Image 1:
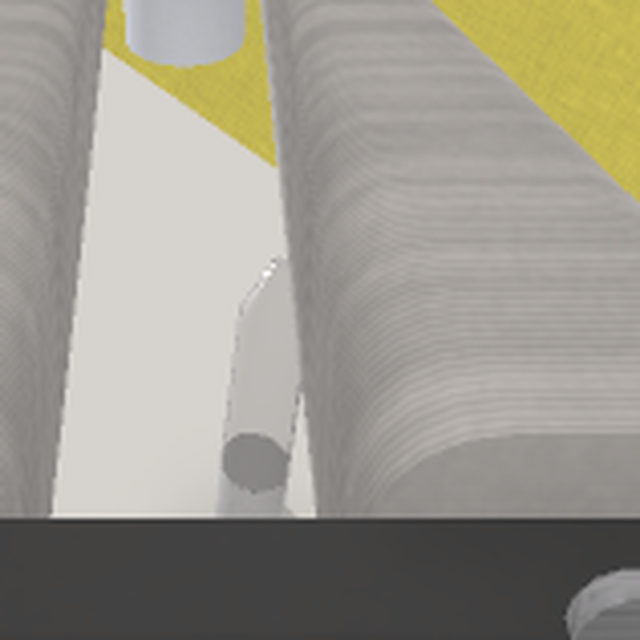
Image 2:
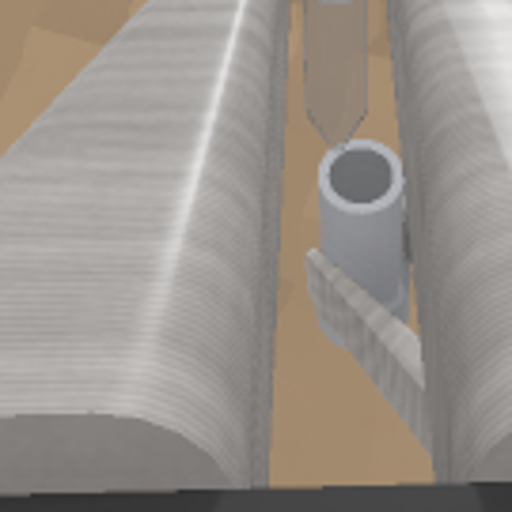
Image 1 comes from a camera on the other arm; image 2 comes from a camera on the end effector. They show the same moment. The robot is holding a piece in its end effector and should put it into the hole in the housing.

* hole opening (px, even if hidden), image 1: (184, 36)
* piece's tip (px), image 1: (282, 263)
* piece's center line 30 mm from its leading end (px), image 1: (254, 465)
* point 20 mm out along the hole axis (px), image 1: (184, 191)
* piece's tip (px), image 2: (337, 145)
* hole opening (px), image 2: (360, 175)
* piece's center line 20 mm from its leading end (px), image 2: (335, 37)
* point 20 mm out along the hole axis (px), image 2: (359, 94)
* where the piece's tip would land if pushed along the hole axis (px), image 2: (340, 247)
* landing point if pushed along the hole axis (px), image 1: (285, 64)

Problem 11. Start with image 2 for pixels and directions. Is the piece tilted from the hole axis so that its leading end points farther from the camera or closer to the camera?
closer

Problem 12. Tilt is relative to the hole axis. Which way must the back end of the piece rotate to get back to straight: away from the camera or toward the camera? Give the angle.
Toward the camera, 6°

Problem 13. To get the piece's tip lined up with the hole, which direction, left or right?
right

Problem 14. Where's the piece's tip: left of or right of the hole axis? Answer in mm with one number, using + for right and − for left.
-3

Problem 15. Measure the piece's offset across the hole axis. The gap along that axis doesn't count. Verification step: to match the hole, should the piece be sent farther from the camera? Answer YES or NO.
YES

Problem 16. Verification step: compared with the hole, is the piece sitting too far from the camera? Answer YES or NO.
NO

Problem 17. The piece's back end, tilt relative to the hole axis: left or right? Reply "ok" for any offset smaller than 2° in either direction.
ok

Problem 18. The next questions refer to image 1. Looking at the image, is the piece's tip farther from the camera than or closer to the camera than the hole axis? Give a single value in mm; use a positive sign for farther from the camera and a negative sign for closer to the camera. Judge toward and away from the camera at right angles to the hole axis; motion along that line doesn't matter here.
-6

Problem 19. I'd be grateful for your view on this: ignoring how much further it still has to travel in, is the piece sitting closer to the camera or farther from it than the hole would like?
closer
